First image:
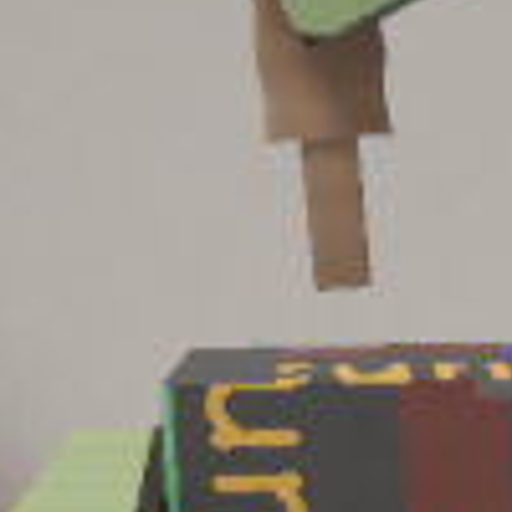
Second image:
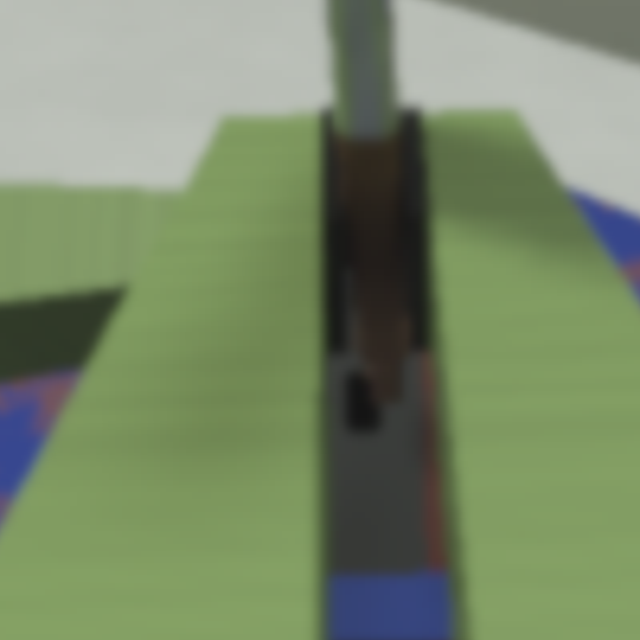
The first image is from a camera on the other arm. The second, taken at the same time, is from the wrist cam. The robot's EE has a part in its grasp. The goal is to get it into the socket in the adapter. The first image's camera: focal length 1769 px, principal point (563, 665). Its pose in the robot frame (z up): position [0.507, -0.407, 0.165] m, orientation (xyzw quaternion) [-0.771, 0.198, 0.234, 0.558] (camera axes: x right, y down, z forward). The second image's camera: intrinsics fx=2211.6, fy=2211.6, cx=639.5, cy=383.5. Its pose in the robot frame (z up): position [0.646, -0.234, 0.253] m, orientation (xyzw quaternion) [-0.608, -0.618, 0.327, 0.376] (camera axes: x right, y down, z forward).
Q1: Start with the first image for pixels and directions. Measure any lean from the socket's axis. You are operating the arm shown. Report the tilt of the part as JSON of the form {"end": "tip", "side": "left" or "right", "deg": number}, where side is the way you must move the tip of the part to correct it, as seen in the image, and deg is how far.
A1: {"end": "tip", "side": "left", "deg": 3.4}

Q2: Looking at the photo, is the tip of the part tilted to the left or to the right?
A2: To the right.

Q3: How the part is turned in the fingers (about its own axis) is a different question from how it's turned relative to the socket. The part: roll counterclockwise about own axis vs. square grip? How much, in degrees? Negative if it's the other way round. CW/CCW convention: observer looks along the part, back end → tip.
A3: 0.0

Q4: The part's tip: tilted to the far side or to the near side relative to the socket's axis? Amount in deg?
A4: 1.3 deg to the far side

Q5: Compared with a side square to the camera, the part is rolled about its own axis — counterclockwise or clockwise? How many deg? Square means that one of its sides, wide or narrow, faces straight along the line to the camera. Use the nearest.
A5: Hard to tell from this view: probably between 12.0 deg clockwise and 30.0 deg counterclockwise. A closer look or another angle would help.

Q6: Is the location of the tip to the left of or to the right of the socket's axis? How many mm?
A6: 0.7 mm right

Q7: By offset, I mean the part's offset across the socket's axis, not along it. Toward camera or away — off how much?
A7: 2.0 mm away from the camera.

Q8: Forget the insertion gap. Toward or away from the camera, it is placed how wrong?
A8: Too far away from the camera

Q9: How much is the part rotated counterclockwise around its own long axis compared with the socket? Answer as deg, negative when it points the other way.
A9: 1.4
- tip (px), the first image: (343, 288)
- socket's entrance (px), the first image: (337, 361)
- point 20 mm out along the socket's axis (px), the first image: (328, 126)
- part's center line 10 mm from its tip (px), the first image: (331, 171)
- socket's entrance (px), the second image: (363, 401)
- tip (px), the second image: (386, 378)
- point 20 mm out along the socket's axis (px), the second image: (359, 296)
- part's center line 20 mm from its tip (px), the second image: (378, 253)
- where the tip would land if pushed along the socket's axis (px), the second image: (387, 408)
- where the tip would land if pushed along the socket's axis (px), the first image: (346, 359)
